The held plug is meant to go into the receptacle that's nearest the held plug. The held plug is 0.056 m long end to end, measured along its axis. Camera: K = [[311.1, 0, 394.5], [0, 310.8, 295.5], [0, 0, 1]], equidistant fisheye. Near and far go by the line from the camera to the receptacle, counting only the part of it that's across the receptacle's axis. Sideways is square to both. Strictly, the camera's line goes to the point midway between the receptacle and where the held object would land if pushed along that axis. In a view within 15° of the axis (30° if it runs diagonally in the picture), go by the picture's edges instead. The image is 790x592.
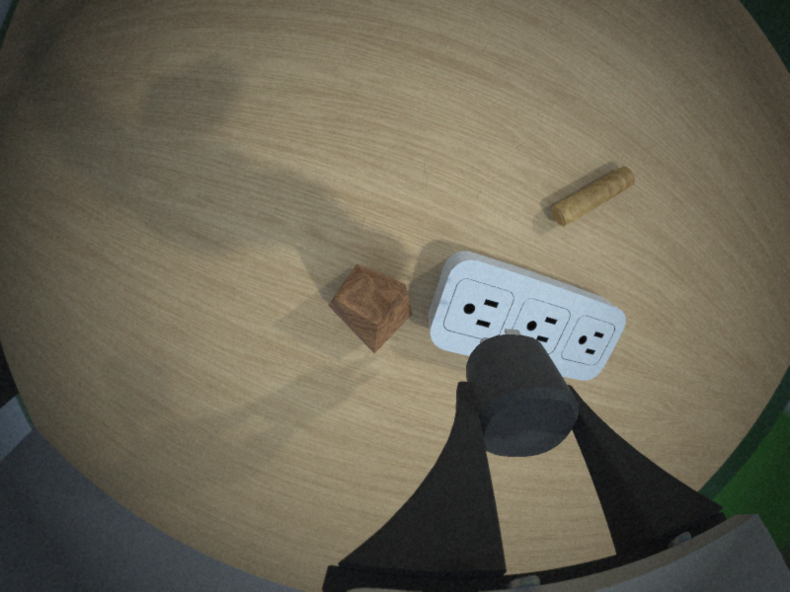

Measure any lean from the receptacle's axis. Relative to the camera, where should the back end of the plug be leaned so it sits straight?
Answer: Away from the camera
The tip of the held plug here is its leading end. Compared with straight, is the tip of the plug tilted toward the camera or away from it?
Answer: The tip is tilted 2° away from the camera.
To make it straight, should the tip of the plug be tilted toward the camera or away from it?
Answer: The tip should be tilted 2° toward the camera.
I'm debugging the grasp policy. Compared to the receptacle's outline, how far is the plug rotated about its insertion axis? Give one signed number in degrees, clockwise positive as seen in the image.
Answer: -12°
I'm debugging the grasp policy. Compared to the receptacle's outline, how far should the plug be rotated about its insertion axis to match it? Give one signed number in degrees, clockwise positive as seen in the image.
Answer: 12°
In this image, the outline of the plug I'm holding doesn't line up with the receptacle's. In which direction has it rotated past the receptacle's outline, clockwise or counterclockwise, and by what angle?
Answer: Counterclockwise, 12°.
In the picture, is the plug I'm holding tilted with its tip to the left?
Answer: No
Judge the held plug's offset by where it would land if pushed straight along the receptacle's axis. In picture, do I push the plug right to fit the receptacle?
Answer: No
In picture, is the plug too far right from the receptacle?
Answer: Yes
